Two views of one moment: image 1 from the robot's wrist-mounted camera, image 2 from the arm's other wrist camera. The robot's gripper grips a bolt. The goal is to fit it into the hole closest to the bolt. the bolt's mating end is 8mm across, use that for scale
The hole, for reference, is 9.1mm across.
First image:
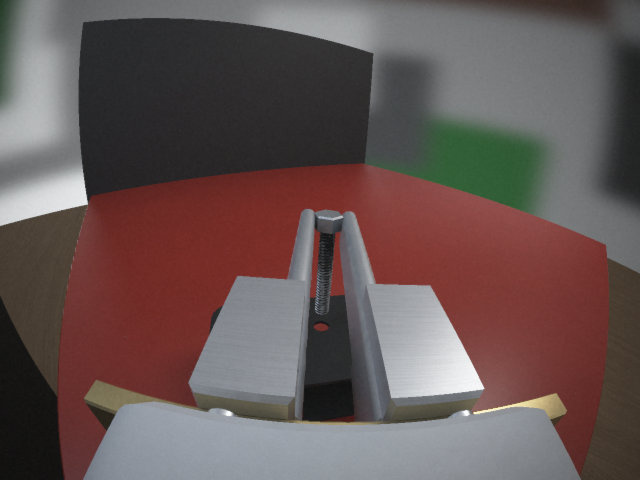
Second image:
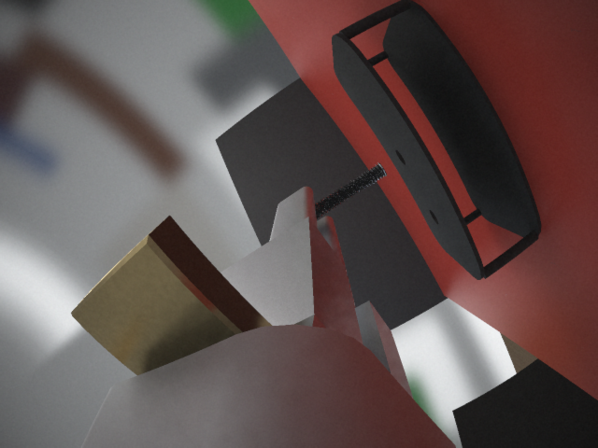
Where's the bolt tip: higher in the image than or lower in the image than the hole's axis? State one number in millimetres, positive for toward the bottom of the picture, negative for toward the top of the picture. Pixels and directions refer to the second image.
+0.3
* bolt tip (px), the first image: (321, 311)
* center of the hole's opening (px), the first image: (321, 325)
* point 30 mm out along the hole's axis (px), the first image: (324, 282)
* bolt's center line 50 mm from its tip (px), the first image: (328, 227)
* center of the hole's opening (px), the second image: (400, 157)
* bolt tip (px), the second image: (383, 169)
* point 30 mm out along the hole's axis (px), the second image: (351, 188)
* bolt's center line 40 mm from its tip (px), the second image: (316, 210)
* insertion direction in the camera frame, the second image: [0.82, -0.52, -0.24]
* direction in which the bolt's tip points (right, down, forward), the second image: [0.82, -0.52, -0.24]
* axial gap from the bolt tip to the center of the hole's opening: 10.9 mm
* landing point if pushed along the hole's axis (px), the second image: (400, 157)
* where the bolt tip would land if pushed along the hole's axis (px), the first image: (320, 325)
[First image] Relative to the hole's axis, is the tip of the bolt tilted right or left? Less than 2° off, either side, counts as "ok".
ok
